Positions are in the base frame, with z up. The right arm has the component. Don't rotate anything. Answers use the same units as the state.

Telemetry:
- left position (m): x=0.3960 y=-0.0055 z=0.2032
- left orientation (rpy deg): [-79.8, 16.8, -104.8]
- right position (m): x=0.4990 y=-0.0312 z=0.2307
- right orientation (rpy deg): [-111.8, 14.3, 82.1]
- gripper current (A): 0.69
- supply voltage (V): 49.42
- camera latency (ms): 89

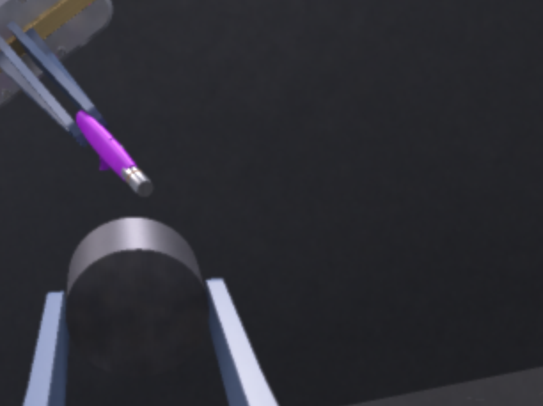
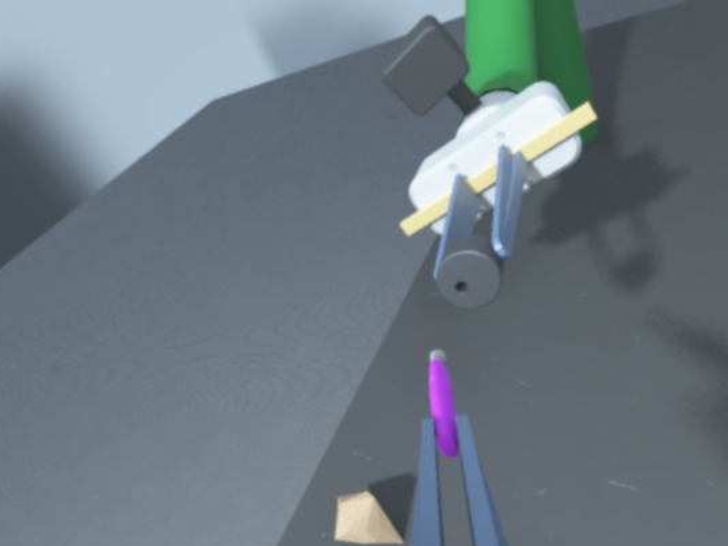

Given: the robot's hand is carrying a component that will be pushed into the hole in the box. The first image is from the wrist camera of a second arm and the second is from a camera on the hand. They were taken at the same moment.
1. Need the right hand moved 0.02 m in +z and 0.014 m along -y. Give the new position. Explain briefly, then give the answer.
Now at x=0.4990 y=-0.0312 z=0.2307
Move by x=0.0000 y=-0.0140 z=0.0200
x: 0.4990 + 0.0000 = 0.4990
y: -0.0312 - 0.0140 = -0.0452
z: 0.2307 + 0.0200 = 0.2507
Answer: x=0.4990 y=-0.0452 z=0.2507
